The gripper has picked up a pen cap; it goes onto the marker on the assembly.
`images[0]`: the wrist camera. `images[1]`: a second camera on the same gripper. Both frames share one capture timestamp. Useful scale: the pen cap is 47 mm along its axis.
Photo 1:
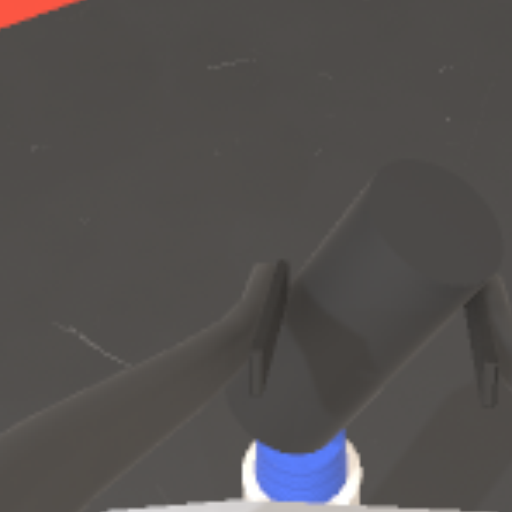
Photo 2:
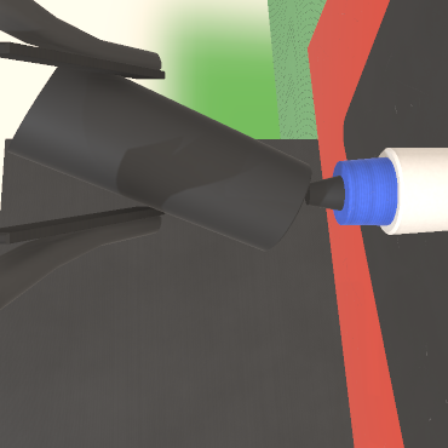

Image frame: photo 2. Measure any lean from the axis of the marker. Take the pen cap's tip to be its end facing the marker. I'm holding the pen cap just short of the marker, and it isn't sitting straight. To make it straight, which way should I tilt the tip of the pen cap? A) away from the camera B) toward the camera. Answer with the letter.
B
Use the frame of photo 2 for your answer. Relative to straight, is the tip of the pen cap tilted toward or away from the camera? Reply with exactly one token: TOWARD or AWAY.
AWAY
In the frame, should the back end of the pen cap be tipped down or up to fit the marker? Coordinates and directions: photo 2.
down
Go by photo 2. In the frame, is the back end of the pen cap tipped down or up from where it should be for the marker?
up
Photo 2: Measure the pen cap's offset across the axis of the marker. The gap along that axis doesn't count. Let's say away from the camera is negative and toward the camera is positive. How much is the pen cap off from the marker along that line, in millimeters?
+1.4 mm
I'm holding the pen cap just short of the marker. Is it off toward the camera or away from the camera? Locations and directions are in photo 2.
It's off toward the camera.
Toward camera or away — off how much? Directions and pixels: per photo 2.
1.4 mm toward the camera.
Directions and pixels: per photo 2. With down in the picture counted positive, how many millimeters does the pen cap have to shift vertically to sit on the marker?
-2.6 mm
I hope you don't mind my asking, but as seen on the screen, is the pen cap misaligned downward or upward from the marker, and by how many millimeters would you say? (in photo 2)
Downward, 2.6 mm
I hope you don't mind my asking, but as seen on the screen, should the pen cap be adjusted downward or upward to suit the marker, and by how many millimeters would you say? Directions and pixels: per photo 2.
Upward, 2.6 mm
